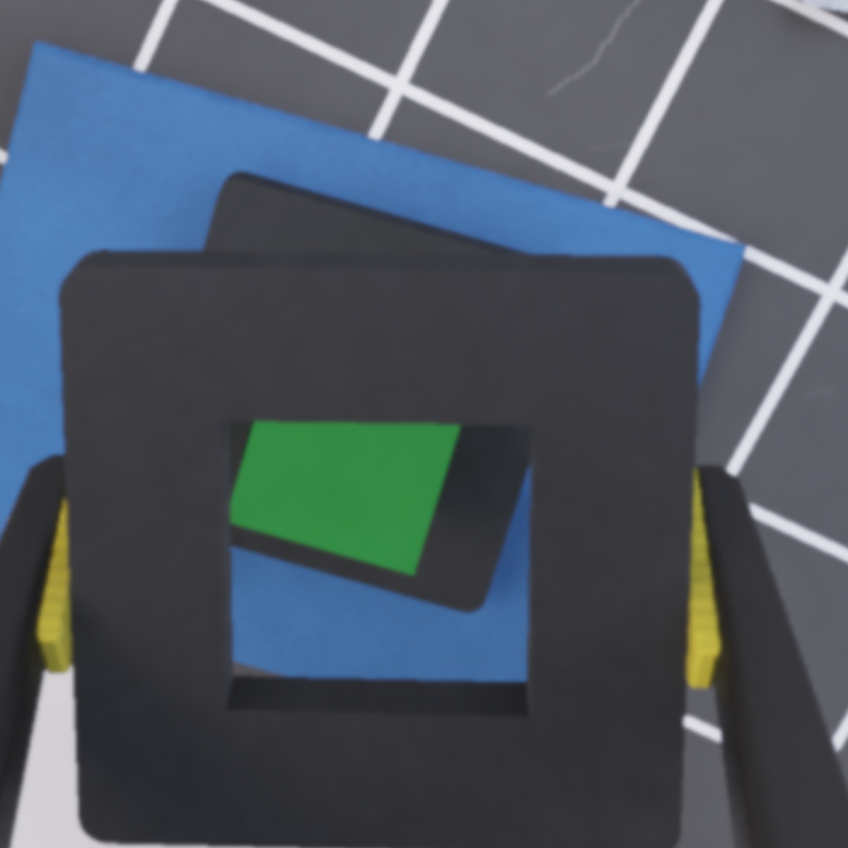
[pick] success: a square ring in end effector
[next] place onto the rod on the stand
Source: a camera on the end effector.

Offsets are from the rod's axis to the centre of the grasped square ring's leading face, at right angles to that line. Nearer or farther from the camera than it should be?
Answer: nearer
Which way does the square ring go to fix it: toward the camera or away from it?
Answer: Away from the camera, 15.9 mm.
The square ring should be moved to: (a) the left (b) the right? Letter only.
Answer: a
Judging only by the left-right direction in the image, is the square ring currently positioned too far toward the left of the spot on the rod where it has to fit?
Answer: No
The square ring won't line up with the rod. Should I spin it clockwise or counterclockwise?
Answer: Spin it 16° clockwise.
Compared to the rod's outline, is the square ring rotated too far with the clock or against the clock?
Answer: against
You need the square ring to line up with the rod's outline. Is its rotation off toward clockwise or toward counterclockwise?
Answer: It's off toward counterclockwise.
